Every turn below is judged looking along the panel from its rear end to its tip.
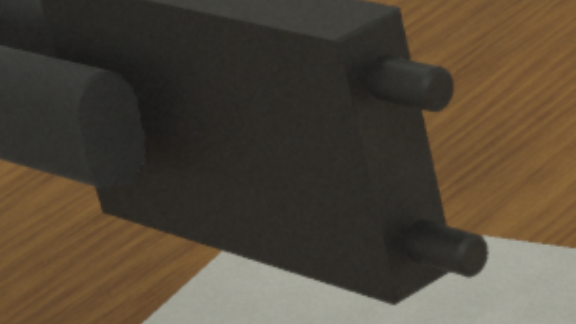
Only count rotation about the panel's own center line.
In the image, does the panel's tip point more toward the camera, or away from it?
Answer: toward
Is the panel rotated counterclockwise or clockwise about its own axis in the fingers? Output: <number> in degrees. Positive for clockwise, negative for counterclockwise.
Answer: 5
